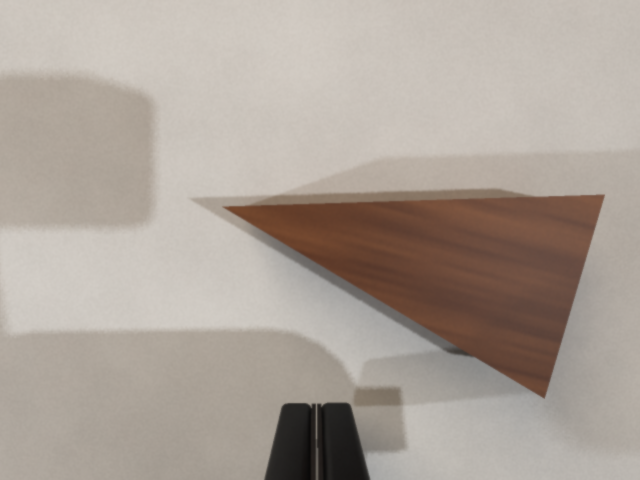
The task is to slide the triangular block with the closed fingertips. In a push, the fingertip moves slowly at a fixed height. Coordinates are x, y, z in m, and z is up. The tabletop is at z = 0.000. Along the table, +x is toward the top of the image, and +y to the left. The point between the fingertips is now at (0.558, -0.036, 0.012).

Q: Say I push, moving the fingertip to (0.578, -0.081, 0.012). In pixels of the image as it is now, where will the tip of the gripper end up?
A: (524, 335)

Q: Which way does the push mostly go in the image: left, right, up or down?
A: right

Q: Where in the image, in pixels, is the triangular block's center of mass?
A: (441, 261)

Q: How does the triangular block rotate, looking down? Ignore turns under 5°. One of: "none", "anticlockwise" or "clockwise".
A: anticlockwise

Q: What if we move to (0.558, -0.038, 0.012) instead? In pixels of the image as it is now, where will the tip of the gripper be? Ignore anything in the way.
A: (324, 424)
